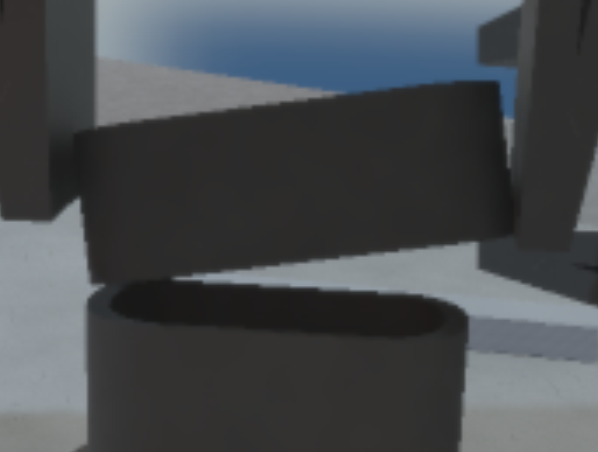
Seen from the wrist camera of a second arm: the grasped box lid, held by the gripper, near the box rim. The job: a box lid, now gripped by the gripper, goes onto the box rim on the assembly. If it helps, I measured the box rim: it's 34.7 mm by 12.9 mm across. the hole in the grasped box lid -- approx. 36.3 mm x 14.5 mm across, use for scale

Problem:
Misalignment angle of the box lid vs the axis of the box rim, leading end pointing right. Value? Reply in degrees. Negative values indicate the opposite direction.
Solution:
9

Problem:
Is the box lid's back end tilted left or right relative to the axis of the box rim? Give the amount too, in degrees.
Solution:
9° left

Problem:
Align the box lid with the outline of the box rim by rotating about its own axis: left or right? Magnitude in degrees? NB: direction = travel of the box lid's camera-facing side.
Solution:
0°

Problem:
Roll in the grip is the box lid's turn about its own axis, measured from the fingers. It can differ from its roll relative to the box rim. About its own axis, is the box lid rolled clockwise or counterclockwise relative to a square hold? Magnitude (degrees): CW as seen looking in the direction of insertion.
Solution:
1° clockwise

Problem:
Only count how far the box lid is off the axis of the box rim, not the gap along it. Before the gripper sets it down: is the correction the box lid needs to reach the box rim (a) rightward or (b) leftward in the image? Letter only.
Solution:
b

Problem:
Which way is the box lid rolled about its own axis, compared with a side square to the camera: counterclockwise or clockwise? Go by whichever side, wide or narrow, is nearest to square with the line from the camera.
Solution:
clockwise

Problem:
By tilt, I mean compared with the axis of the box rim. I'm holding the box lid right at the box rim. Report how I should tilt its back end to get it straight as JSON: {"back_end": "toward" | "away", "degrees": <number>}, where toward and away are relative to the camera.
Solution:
{"back_end": "toward", "degrees": 16}

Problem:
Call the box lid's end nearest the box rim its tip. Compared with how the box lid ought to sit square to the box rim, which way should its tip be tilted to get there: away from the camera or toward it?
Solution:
Away from the camera
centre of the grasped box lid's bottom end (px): (303, 260)
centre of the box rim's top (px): (277, 308)
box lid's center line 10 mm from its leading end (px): (290, 149)
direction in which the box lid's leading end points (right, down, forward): [0.12, 0.99, 0.01]
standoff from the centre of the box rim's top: 4.7 mm
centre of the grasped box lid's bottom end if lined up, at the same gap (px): (279, 259)
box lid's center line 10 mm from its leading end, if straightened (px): (307, 151)
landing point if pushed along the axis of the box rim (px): (301, 309)
